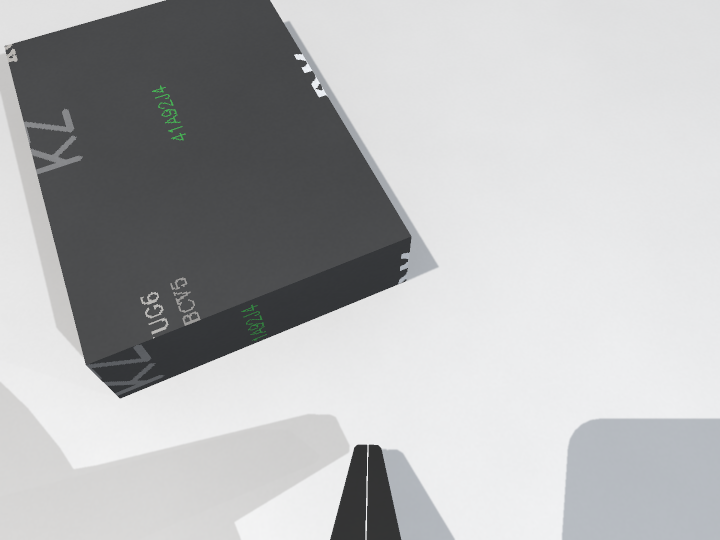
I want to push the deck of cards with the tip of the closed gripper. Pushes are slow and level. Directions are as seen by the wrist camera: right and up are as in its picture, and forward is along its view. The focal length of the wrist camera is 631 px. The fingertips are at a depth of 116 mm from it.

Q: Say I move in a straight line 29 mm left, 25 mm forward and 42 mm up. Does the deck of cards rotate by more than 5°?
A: No
